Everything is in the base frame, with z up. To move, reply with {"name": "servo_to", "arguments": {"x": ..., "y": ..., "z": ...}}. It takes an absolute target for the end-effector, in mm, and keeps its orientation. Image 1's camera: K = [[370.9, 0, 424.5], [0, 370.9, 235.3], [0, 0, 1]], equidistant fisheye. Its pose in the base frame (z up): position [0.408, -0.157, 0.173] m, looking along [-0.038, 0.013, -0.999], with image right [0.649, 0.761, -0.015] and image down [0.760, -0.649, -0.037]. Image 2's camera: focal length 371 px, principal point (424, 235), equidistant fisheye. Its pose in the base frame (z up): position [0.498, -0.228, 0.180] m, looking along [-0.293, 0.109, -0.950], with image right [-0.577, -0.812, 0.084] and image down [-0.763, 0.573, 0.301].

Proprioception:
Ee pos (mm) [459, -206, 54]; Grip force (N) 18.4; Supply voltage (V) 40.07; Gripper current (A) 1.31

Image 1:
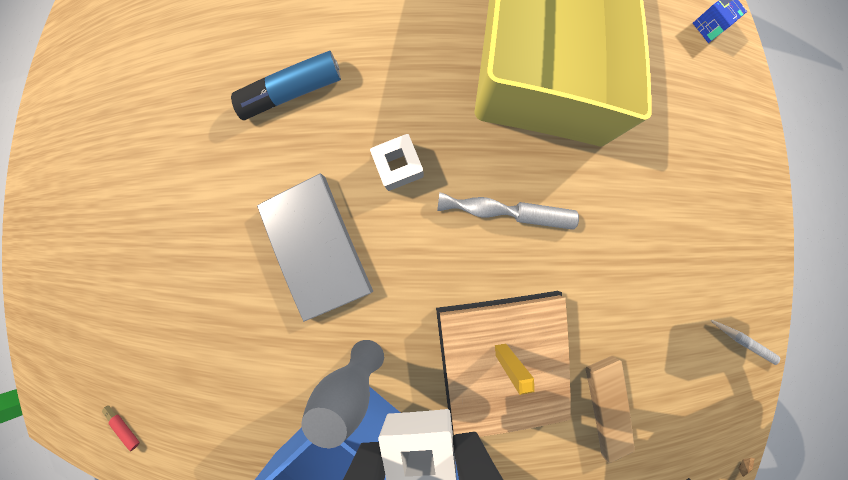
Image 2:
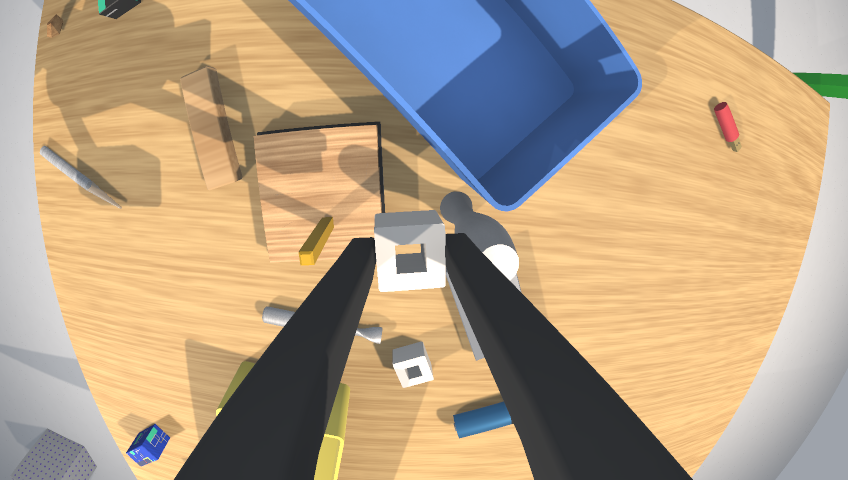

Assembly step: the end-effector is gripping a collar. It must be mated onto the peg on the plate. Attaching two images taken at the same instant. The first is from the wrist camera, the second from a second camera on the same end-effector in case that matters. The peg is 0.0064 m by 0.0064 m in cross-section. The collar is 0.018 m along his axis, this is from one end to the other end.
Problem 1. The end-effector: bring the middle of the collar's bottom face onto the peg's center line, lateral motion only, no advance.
{"name": "servo_to", "arguments": {"x": 475, "y": -164, "z": 54}}
